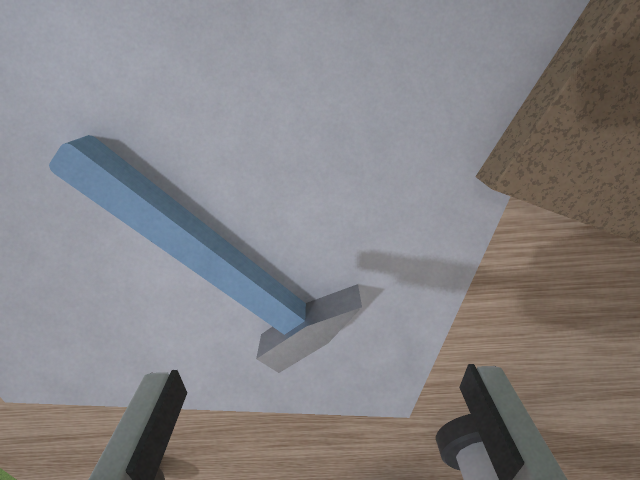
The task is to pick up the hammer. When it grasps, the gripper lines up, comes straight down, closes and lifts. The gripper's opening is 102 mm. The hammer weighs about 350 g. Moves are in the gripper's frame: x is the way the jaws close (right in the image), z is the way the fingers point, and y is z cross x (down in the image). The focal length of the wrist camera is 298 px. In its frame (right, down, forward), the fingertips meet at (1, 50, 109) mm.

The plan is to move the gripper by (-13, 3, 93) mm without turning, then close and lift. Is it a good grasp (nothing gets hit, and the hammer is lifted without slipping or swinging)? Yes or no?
No

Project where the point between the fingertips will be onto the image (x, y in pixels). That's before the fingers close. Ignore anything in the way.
(299, 247)

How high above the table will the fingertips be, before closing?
8 mm
